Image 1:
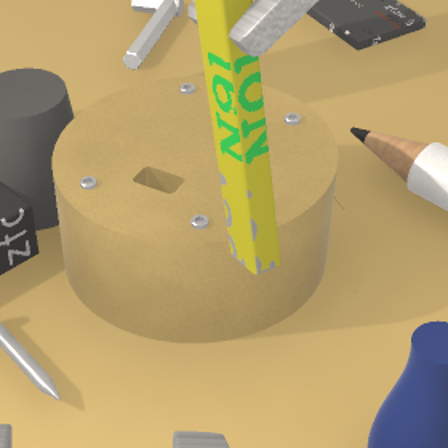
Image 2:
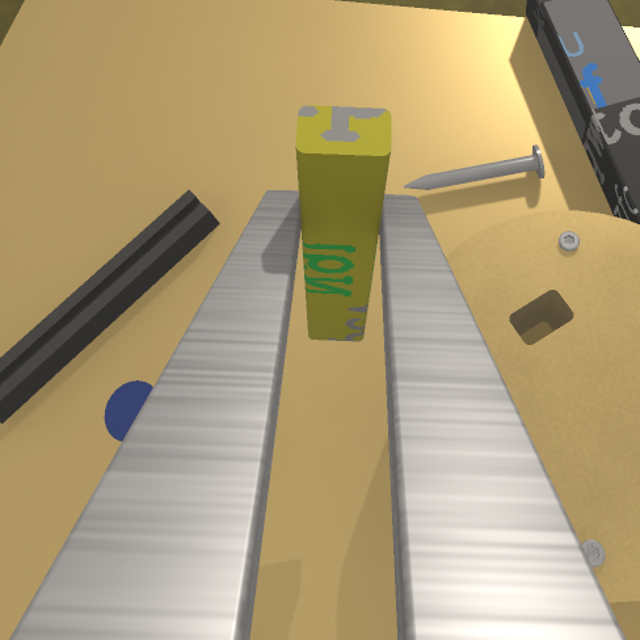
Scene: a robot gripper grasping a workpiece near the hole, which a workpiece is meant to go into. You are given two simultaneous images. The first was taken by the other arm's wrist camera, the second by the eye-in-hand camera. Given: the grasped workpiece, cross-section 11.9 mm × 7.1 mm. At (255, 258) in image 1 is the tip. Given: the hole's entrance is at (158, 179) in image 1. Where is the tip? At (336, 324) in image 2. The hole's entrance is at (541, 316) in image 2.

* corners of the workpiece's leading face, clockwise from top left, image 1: (228, 253), (255, 241), (283, 263), (255, 275)
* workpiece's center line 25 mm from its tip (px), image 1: (243, 161)
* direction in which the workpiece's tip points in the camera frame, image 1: [0.20, 0.77, 0.60]
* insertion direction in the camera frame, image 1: [0.07, 0.69, 0.72]
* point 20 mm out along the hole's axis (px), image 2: (548, 288)
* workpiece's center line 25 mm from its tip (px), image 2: (338, 282)
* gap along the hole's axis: 0.5 cm
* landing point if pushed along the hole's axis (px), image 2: (340, 329)
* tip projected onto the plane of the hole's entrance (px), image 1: (254, 274)

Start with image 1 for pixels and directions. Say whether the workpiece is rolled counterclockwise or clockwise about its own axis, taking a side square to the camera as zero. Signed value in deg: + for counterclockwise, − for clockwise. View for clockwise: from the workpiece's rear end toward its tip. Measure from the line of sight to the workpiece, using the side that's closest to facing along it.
27

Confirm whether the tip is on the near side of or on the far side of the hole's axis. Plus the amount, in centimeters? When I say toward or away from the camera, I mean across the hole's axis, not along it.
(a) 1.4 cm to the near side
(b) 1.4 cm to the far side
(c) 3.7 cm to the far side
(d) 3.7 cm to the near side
d

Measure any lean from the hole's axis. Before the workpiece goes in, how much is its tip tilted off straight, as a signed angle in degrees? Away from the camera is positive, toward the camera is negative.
-7°

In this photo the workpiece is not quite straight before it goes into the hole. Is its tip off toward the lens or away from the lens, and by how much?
Toward the lens, 7°

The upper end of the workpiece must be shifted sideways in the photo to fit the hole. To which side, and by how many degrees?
Right, 8°

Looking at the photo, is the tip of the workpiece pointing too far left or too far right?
It's pointing too far right.

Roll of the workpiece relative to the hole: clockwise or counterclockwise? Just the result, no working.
clockwise

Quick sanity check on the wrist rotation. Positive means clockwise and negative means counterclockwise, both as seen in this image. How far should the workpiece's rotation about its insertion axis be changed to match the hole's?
-31°

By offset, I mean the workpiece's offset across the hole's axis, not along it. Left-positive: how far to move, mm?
23 mm

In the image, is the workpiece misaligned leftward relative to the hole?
No
